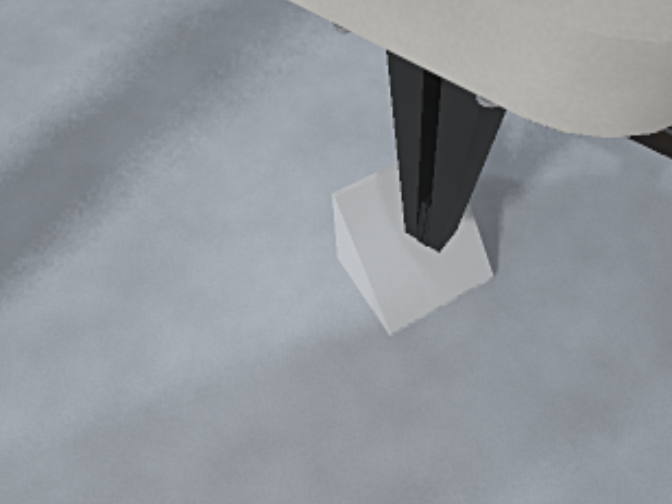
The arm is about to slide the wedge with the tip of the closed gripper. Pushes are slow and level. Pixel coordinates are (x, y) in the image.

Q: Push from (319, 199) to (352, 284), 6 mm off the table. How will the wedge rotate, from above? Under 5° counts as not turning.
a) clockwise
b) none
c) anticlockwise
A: c
